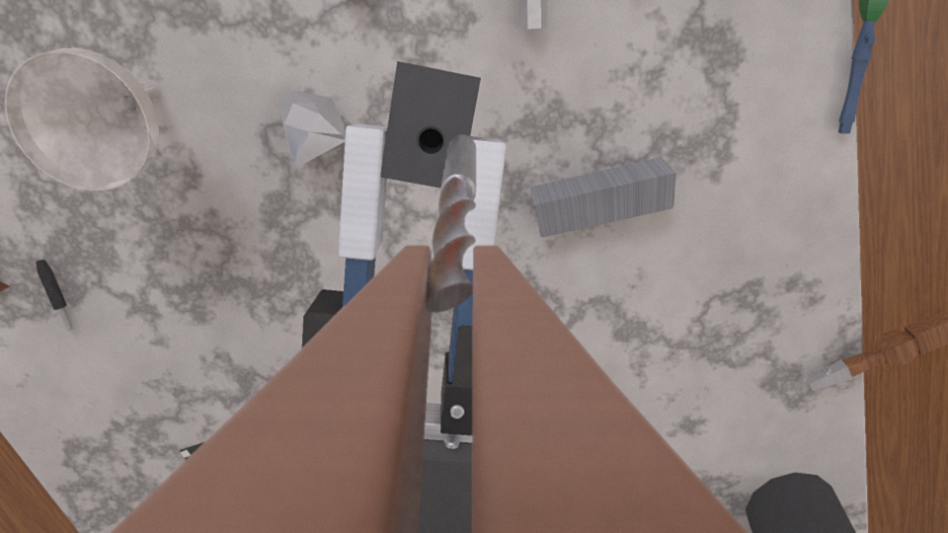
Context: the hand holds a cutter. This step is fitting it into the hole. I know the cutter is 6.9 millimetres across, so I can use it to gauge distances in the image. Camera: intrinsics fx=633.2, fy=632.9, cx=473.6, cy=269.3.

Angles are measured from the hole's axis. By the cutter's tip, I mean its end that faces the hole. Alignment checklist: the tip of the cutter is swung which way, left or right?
right
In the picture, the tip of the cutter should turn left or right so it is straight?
left
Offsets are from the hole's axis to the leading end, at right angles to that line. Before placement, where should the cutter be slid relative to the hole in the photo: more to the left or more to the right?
It should be slid more to the left.
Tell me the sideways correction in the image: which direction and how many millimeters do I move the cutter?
Left, 8.3 mm
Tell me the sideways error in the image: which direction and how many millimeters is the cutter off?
Right, 8.3 mm
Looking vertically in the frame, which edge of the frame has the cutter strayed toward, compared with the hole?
The top edge
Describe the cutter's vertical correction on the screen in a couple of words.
Move it down
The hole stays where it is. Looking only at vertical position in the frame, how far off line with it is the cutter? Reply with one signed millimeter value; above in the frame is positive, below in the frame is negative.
+0.7 mm
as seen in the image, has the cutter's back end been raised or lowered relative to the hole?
it's been lowered.
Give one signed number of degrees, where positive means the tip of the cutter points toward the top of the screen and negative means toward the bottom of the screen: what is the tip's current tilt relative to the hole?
8
